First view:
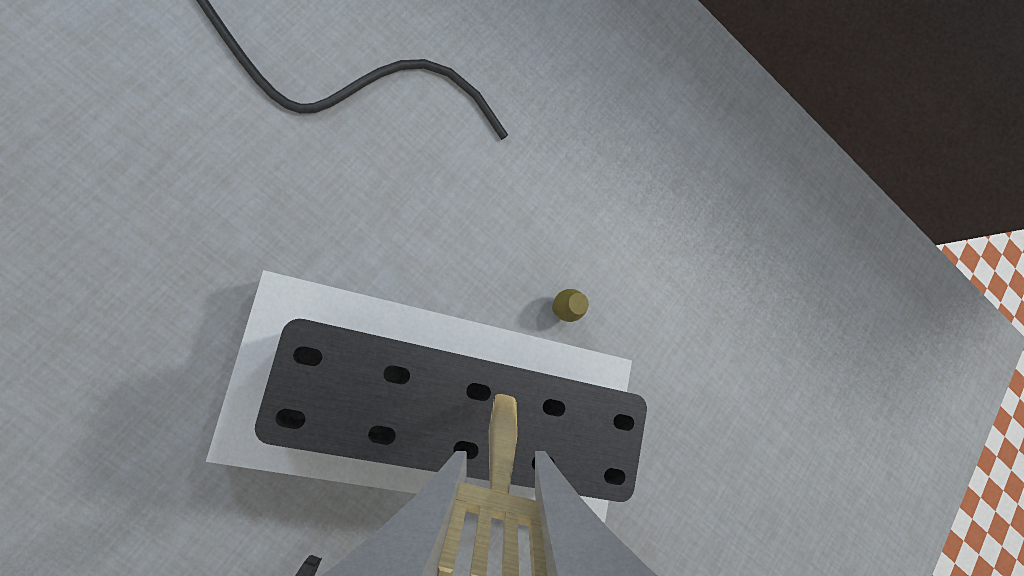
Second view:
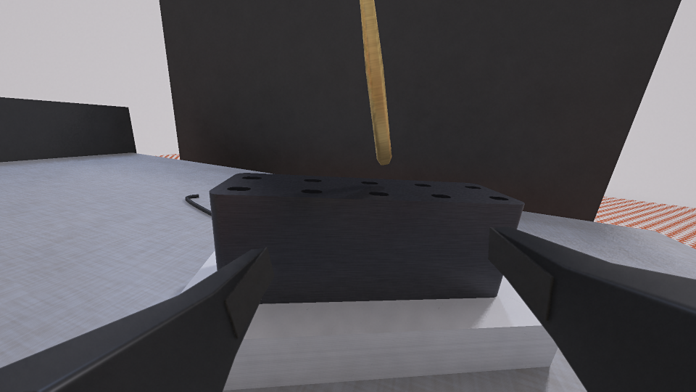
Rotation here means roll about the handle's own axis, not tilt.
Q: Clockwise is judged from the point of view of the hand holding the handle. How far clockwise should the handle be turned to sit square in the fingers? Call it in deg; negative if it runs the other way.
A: -13.8
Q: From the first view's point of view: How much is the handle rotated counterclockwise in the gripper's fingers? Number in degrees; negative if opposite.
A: -13.8
